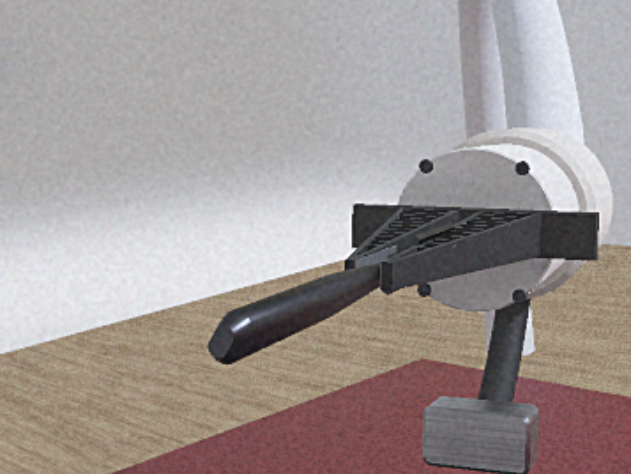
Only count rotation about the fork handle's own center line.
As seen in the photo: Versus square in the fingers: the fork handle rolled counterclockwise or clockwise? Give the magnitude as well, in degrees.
30° clockwise
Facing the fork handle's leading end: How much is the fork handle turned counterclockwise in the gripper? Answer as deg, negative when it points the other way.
-30
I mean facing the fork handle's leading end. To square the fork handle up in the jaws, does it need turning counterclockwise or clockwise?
Counterclockwise
